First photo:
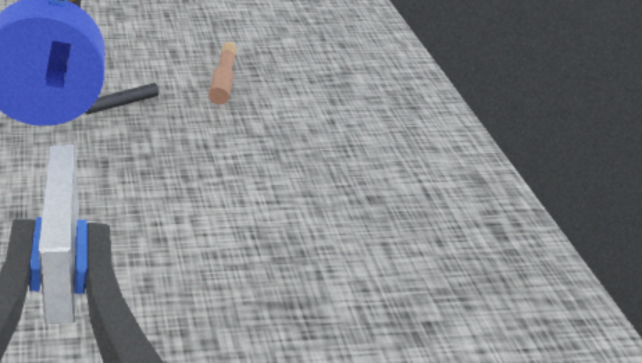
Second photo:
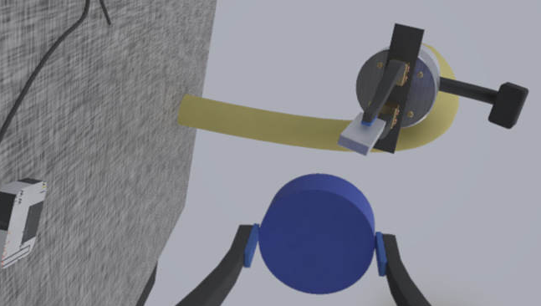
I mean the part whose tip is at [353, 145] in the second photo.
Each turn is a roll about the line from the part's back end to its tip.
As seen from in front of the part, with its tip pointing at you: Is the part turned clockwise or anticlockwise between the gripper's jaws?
Clockwise
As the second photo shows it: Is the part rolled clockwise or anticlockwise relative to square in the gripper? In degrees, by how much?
Clockwise, 7 degrees
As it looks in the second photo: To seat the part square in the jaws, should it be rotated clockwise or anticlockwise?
Anticlockwise
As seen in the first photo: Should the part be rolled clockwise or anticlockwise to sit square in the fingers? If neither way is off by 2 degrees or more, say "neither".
Clockwise
